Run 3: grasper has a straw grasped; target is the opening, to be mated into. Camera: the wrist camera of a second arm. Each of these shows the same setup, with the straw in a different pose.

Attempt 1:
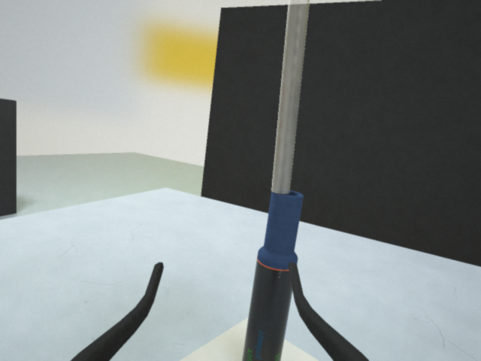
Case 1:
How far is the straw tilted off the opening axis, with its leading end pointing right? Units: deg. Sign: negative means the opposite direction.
3
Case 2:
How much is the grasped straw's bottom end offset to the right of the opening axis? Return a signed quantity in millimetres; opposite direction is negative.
-3.8
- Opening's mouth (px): (287, 192)
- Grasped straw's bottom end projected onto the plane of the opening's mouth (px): (280, 192)

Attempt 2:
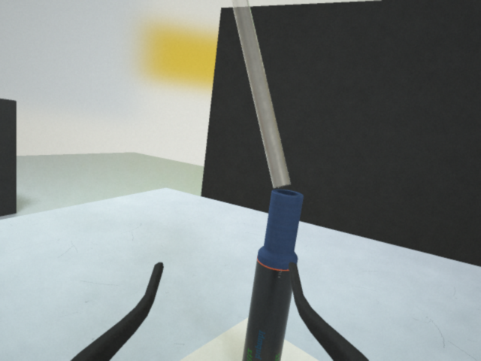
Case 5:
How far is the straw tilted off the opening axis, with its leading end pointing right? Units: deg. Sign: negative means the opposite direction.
22
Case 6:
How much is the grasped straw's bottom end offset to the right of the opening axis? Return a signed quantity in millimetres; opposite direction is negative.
-3.4
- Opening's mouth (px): (287, 192)
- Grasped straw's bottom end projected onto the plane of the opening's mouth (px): (281, 191)

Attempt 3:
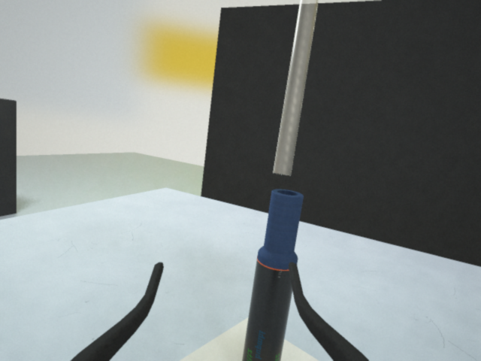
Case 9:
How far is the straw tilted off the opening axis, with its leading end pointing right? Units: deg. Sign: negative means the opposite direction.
0
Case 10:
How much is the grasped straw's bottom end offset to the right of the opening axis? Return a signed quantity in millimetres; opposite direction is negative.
-4.5
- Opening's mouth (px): (287, 192)
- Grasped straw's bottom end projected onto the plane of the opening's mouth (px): (279, 191)

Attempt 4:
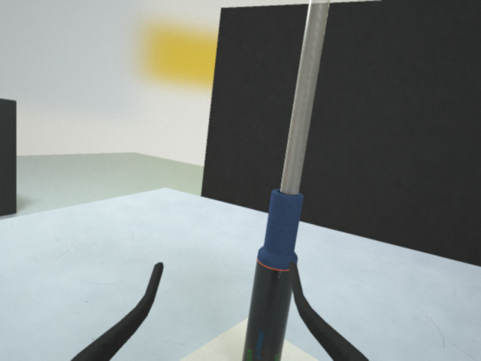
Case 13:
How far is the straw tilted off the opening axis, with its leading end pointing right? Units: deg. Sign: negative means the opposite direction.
0
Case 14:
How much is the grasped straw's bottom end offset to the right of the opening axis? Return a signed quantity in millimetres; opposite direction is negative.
0.7
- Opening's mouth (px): (287, 192)
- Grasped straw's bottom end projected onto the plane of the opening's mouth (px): (289, 192)

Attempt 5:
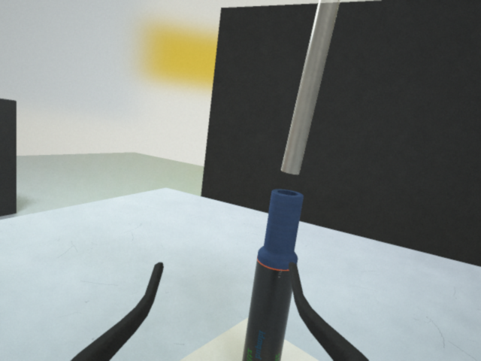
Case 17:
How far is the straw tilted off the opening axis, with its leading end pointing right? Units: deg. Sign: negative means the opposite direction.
-4
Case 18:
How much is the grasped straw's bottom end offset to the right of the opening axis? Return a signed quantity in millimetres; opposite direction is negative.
-0.5
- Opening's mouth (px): (287, 192)
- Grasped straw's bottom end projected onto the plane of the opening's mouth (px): (286, 193)

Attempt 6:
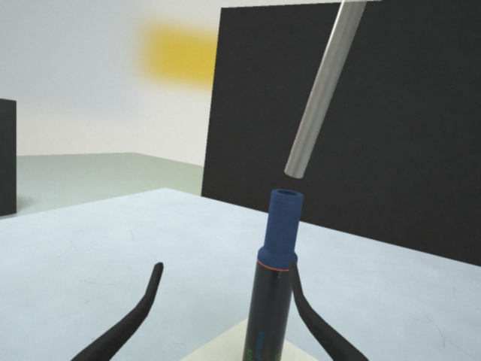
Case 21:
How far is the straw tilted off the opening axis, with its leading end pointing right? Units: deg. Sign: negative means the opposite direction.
-10
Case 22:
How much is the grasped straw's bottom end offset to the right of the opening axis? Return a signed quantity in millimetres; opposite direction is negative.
1.4
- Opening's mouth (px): (287, 192)
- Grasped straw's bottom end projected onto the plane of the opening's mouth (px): (290, 194)

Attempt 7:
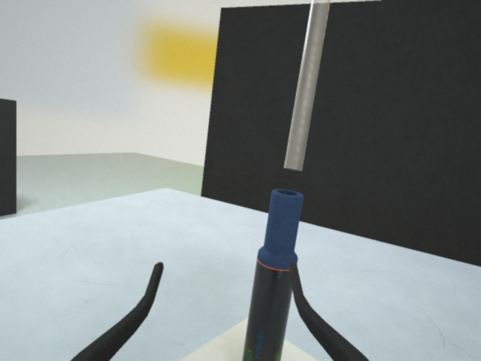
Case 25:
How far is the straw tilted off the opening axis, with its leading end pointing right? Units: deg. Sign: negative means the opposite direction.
0
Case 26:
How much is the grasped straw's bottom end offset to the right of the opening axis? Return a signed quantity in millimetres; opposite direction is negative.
0.8
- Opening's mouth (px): (287, 192)
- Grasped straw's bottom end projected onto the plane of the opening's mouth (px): (289, 192)

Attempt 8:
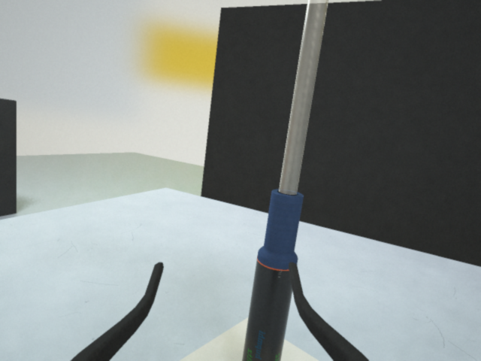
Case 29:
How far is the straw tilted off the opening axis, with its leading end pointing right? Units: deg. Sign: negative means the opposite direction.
0
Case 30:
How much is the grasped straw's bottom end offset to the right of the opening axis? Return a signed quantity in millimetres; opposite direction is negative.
0.0
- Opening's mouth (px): (287, 192)
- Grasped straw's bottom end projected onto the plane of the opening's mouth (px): (287, 192)
